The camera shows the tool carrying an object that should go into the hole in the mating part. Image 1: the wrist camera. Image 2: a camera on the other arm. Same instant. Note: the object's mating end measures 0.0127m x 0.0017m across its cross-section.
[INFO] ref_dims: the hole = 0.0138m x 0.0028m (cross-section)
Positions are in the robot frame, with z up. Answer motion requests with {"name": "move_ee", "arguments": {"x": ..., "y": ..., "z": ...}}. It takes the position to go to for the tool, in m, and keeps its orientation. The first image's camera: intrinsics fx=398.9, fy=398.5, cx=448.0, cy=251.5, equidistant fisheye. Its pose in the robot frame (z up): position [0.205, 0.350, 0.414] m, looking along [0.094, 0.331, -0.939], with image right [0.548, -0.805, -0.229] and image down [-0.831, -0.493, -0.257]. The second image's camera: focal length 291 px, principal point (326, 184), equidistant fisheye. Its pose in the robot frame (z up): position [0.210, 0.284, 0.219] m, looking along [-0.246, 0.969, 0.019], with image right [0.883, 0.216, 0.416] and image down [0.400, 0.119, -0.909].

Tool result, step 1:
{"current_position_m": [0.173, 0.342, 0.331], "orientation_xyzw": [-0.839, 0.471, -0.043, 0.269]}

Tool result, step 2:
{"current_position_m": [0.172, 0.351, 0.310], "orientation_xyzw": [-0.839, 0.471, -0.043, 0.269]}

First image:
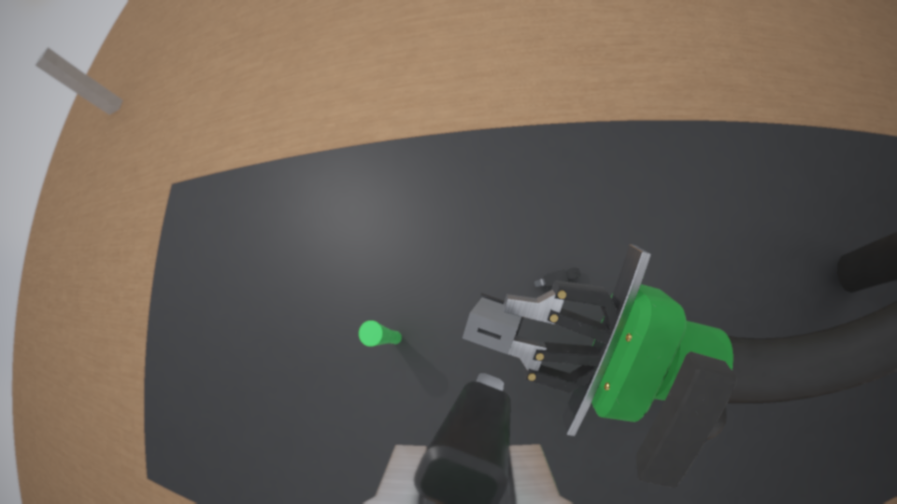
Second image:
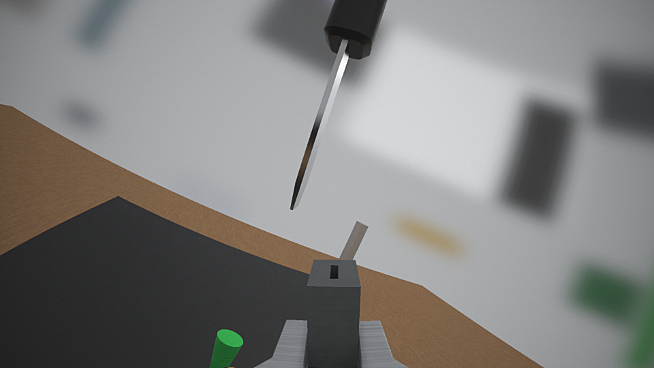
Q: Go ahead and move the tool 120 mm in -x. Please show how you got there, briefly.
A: Now at [0.172, 0.351, 0.310]
Move by [-0.120, 0.000, 0.000]
x: 0.172 - 0.120 = 0.052
y: 0.351 + 0.000 = 0.351
z: 0.310 + 0.000 = 0.310
So: {"name": "move_ee", "arguments": {"x": 0.052, "y": 0.351, "z": 0.310}}
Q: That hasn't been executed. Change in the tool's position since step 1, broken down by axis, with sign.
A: [-0.001, 0.009, -0.021]
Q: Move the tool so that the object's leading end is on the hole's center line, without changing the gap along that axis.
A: {"name": "move_ee", "arguments": {"x": 0.180, "y": 0.363, "z": 0.316}}
